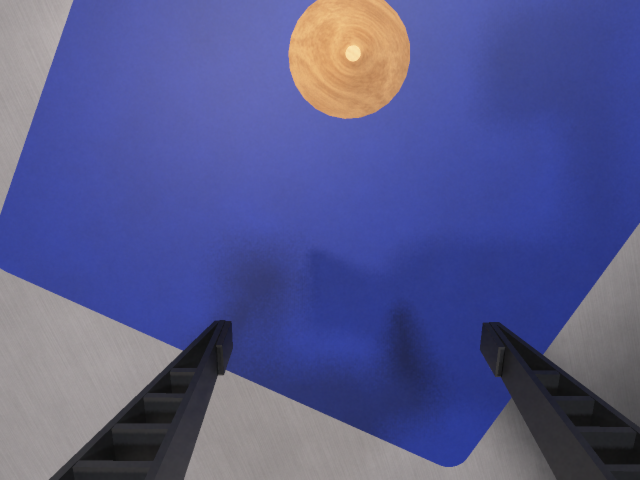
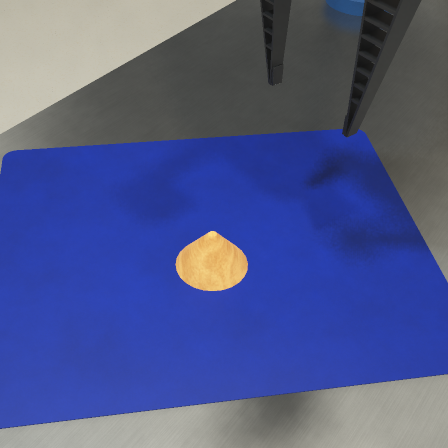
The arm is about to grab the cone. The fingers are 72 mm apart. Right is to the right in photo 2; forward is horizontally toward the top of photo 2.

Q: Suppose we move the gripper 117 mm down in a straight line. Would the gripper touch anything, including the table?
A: Yes
